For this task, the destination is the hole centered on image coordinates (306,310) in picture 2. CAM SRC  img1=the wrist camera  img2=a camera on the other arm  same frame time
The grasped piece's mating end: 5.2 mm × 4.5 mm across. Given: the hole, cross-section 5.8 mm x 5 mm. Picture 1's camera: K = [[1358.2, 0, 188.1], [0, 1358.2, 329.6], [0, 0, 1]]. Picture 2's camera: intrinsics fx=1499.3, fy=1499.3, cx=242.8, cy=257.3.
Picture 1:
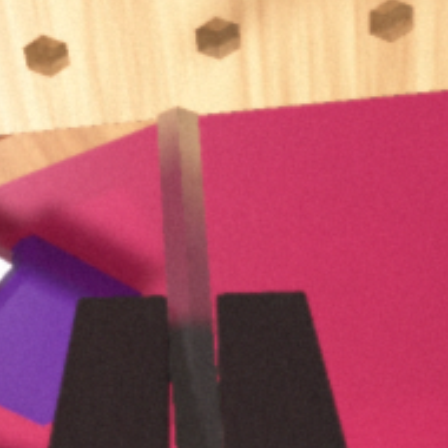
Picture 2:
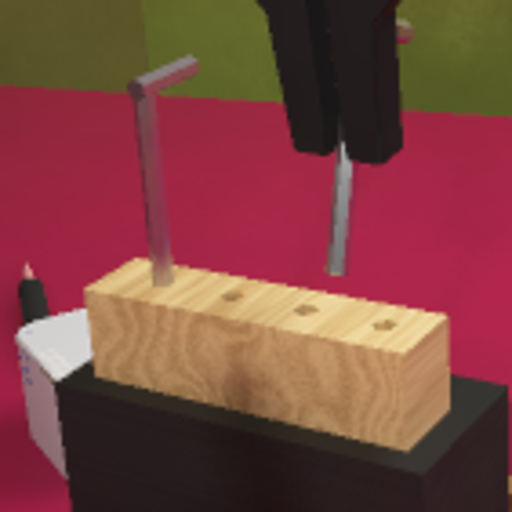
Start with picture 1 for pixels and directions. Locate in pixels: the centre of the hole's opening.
[218, 38]
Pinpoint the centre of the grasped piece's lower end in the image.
[177, 118]
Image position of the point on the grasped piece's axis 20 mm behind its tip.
[186, 268]
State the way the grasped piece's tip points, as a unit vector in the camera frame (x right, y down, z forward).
[-0.05, -0.86, 0.50]
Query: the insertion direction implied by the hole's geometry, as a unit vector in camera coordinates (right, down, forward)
[-0.03, -0.69, 0.73]
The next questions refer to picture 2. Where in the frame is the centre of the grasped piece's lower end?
[336, 274]
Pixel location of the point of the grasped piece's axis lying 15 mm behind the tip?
[343, 207]
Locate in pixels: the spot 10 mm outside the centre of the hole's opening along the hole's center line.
[303, 268]
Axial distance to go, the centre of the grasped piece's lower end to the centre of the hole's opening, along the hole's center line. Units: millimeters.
7.5 mm
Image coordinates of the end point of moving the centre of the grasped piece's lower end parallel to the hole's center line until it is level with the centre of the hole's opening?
[338, 305]
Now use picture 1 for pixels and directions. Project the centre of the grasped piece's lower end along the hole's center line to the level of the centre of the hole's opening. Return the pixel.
[175, 81]
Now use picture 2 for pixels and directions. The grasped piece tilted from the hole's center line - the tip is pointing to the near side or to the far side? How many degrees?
14° to the near side
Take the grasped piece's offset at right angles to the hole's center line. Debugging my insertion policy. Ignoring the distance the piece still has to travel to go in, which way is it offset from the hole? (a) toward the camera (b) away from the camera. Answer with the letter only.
b
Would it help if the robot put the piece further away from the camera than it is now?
No
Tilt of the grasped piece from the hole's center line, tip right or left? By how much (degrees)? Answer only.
9° left
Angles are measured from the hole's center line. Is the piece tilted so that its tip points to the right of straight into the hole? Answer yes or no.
no
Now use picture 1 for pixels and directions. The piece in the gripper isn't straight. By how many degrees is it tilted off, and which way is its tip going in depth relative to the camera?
16°, tip toward the camera
